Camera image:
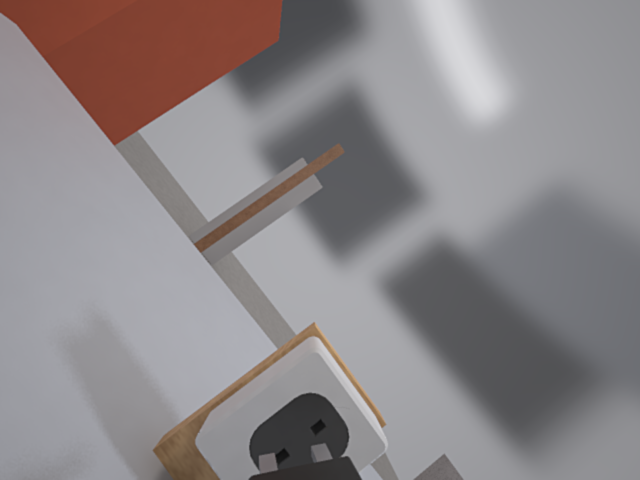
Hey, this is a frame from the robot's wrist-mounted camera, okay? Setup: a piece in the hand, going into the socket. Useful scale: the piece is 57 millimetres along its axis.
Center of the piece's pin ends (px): (292,453)
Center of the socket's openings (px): (299,442)
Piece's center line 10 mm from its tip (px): (297,469)
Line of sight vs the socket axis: 31 deg
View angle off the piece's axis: 33 deg
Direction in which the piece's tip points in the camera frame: [-0.26, 0.06, 0.96]
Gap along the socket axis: 19.0 mm
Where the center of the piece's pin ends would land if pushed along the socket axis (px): (293,427)
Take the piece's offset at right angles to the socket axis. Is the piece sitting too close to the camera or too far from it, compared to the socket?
Too close
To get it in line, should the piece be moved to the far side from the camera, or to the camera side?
To the far side from the camera, 6.9 mm.
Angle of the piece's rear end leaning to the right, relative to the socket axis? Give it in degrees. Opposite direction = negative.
11
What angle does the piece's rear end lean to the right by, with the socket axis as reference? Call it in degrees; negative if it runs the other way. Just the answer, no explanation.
11
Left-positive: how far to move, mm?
-3.0 mm
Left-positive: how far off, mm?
3.0 mm
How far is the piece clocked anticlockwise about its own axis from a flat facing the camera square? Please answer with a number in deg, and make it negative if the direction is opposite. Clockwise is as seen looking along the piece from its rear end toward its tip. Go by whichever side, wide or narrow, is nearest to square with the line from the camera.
-15
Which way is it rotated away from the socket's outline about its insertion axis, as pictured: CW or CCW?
CW
